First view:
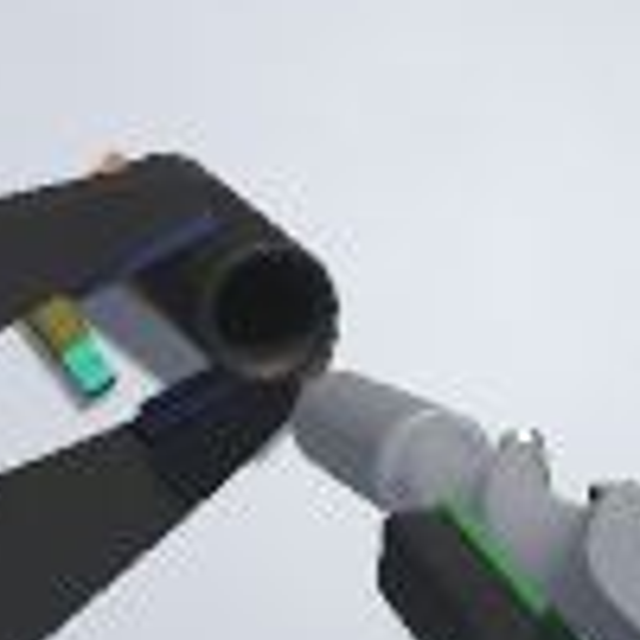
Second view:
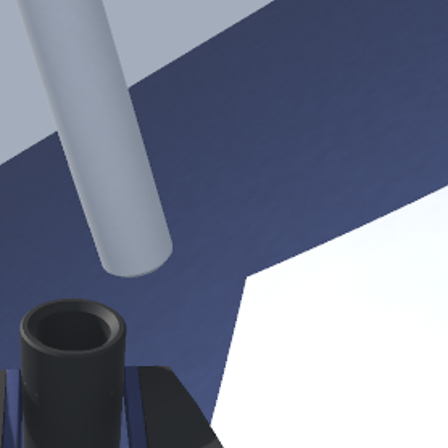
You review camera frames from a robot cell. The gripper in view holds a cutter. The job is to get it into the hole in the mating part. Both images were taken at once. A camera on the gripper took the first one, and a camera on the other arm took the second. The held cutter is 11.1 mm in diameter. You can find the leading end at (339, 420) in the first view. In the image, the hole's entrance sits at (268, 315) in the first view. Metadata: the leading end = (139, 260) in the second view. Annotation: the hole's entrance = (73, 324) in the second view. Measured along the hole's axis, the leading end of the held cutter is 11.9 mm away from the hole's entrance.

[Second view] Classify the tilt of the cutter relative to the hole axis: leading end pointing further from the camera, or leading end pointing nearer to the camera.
further
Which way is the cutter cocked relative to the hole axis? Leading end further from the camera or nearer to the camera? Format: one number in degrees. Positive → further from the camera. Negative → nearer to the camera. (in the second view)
3
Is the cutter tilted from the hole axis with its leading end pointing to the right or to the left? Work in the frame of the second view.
right
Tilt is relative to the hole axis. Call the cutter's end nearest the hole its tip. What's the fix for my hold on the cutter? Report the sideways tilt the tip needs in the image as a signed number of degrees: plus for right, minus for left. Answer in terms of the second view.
-18°
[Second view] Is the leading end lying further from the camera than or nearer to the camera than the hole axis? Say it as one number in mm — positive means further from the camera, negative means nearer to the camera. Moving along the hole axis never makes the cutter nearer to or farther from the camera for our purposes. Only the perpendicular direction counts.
0.7
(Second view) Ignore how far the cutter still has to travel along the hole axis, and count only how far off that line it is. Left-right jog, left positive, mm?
9.8 mm
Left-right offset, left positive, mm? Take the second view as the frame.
-9.8 mm
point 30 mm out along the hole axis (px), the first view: (360, 402)
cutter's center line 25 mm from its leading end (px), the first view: (382, 443)
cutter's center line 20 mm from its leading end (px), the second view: (103, 144)
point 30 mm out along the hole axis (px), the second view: (76, 148)
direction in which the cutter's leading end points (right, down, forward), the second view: [0.27, 0.90, 0.33]
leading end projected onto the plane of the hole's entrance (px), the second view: (135, 324)
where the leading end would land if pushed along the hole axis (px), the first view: (305, 386)
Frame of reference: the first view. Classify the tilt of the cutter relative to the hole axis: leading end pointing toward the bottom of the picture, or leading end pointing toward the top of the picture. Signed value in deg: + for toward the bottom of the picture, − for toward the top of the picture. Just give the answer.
14
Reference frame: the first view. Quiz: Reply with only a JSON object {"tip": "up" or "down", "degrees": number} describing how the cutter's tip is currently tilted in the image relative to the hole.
{"tip": "down", "degrees": 14}
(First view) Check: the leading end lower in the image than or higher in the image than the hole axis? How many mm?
8.5 mm lower
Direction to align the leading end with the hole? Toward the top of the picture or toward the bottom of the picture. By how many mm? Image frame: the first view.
8.5 mm up
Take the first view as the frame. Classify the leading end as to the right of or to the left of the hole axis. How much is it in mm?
5.0 mm right
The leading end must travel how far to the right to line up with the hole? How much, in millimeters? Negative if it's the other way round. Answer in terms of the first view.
-5.0
